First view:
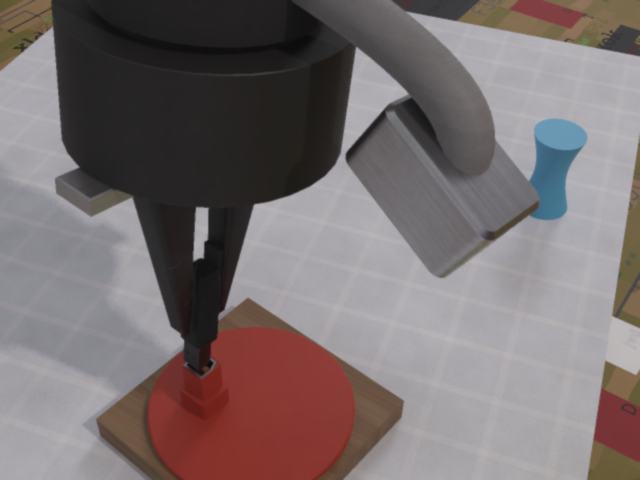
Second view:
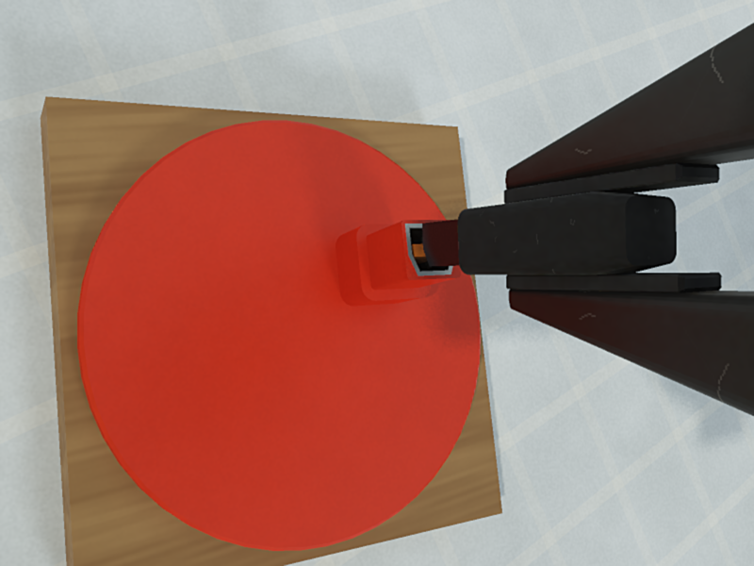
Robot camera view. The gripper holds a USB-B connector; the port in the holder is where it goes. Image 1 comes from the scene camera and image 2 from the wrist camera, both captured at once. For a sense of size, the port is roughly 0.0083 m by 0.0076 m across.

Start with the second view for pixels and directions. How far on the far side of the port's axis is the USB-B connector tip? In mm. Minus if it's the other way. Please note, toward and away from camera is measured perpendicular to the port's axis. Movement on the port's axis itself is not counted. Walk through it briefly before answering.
The second view: tip at (441, 244), port at (431, 249)
The first view: tip at (198, 361), port at (201, 364)
Let g be the gap along the axis, d the offset away from the second view's camera, and s the offset downward in the second view
s ≈ -0.2 mm
In the second view it looks 1.9 mm out along the axis: 0.56 g + 0.83 d = 1.9
In the first view it looks -1.0 mm across the axis (right is positive): -0.8 d + 0.6 s = -1.0
Solving: g = 1.8 mm, d = 1.1 mm
Answer: 1.1

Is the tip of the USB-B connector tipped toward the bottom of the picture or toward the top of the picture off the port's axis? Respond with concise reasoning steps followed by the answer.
Tip at (441, 244)
30 mm back along its center line: (565, 236)
If it were straight, that would be at (562, 204)
The difference has a component of 30.8 px toward the bottom of the picture
At about 7.31 px/mm, that's 30.8 / 7.31 = 4.2 mm
Its rear end leans asin(4.2 / 30) = 8° that way, so its tip points toward the top of the picture
Answer: Up

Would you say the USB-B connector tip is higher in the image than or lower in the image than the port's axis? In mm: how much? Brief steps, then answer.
Tip at (441, 244), port at (431, 249)
Gap along the axis ≈ 1.8 mm
Pushed straight in, it lands at (436, 246)
Its miss has a component of 1.4 px toward the top of the picture
Scale that way ≈ 5.77 px/mm
Offset = 1.4 / 5.77 = 0.2 mm
Answer: 0.2 mm higher
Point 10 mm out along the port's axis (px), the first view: (199, 347)
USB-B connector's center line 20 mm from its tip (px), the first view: (199, 321)
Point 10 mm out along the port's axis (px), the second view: (465, 238)
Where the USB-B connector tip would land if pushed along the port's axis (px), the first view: (198, 364)

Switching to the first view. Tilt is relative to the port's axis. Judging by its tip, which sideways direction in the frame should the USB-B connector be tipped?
Right

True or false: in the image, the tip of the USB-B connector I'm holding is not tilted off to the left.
False

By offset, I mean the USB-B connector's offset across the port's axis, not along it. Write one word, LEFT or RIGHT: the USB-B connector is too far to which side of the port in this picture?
LEFT

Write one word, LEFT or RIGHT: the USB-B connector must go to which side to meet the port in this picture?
RIGHT
